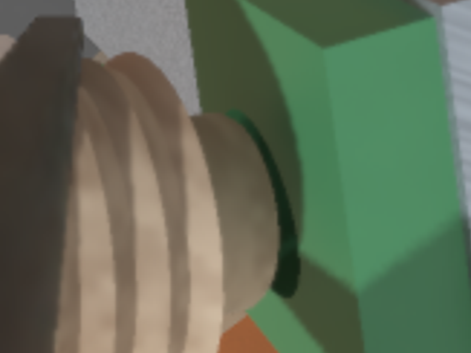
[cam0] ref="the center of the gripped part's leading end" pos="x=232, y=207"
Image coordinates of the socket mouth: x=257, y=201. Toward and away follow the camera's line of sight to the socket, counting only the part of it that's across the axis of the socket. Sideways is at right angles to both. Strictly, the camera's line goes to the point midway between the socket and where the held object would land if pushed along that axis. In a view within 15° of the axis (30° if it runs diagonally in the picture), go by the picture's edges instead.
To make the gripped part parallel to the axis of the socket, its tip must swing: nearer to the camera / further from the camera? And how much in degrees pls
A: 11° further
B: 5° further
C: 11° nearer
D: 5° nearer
C

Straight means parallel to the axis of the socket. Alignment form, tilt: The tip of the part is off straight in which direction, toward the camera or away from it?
The tip is off straight by 11° away from the camera.

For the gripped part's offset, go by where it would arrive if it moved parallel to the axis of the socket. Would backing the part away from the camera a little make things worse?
No

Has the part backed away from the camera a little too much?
No

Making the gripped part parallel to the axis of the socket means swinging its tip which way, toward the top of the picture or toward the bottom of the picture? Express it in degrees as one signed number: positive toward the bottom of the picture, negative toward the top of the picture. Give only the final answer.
-6

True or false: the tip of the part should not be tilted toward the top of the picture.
False

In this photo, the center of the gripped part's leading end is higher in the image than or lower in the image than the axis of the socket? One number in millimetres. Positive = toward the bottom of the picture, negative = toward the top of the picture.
0

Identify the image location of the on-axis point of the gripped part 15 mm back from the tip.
x=101, y=231

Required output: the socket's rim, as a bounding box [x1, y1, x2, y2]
[220, 109, 299, 298]

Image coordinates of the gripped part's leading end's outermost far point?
x=195, y=217

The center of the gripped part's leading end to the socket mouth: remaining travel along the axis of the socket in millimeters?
5 mm

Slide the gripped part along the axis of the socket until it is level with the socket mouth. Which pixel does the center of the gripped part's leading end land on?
x=274, y=193

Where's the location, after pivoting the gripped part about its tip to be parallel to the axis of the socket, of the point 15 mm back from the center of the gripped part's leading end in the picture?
x=97, y=252
